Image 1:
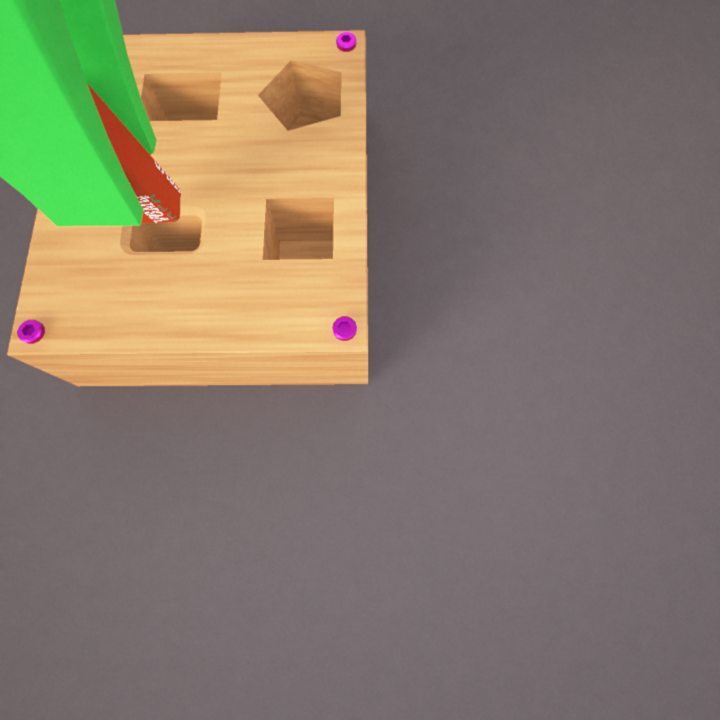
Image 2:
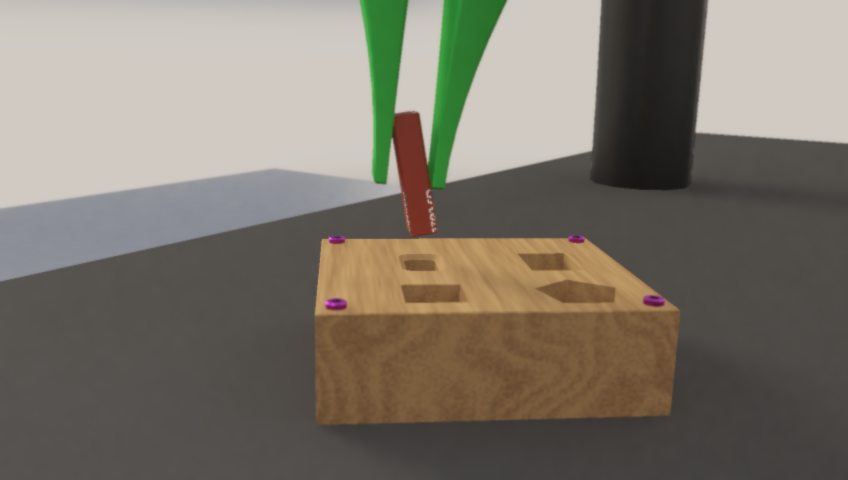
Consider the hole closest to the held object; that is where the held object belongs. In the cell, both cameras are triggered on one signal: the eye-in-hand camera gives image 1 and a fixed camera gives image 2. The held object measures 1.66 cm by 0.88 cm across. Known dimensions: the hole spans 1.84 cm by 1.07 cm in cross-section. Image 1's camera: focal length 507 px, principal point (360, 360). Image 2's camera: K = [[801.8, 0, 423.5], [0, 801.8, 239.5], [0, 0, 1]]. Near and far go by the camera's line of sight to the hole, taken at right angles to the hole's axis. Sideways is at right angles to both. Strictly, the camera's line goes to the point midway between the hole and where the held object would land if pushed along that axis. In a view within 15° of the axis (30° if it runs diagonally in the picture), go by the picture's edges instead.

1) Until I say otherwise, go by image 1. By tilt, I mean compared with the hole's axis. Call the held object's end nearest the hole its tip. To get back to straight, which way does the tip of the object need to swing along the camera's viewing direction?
Toward the camera
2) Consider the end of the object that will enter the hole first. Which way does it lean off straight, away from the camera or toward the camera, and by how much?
Away from the camera, 7°
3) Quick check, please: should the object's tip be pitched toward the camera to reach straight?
Yes
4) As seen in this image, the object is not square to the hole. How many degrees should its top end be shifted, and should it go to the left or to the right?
7 degrees, to the right
